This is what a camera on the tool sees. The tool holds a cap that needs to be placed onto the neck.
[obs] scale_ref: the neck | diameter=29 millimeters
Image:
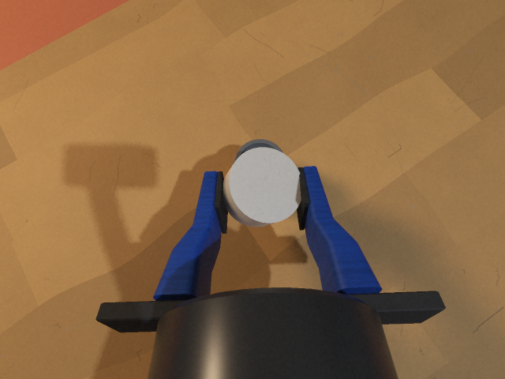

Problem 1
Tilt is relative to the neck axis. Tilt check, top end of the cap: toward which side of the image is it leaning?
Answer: Right
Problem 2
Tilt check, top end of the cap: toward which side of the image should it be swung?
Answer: Left
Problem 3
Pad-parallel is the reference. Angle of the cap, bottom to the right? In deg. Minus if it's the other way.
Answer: -19
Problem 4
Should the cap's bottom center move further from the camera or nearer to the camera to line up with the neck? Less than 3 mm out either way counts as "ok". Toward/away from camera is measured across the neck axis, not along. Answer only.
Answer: further
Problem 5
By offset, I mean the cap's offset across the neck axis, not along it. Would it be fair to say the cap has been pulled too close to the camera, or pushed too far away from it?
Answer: pulled
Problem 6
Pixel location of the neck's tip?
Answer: (259, 162)
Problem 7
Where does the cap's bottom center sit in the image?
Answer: (255, 192)
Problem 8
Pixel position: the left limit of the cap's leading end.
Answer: (221, 193)
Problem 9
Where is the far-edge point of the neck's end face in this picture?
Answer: (257, 139)
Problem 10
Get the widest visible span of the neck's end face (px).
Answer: 50 px
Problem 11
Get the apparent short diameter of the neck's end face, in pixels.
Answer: 47 px
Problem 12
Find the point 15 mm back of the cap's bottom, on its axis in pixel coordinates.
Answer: (264, 185)
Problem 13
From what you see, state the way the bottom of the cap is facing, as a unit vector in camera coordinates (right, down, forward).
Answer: [-0.28, 0.23, 0.93]
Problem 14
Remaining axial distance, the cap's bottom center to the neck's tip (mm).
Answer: 8 mm
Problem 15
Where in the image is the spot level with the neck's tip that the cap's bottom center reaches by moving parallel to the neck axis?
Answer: (255, 196)
